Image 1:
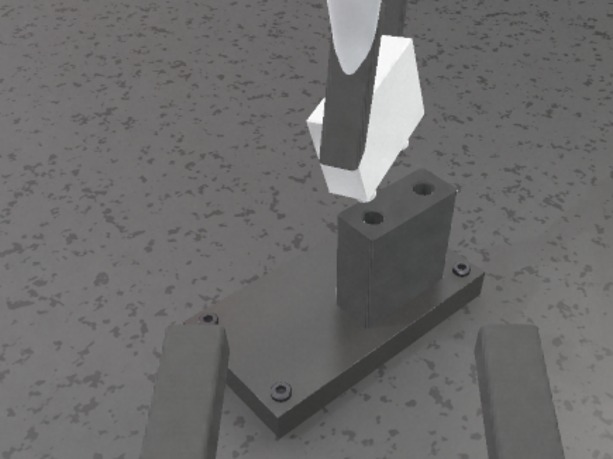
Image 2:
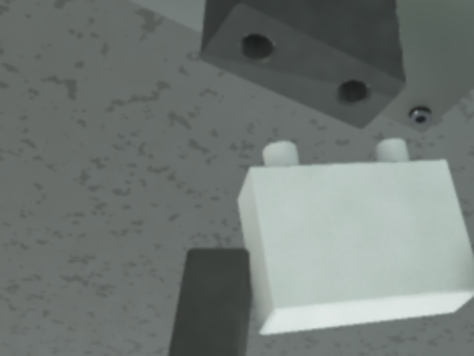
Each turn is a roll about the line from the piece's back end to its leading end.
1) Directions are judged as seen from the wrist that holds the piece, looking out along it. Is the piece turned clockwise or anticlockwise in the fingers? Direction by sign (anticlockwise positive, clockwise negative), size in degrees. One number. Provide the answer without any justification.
-18
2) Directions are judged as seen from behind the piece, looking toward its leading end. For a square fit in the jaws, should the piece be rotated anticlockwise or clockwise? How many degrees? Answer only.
18° anticlockwise
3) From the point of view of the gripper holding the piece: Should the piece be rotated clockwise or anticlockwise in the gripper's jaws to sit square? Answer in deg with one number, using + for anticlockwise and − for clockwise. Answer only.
18
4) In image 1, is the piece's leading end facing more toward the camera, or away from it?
Away
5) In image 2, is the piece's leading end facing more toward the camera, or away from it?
Away
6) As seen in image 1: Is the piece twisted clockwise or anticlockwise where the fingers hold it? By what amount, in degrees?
18° clockwise
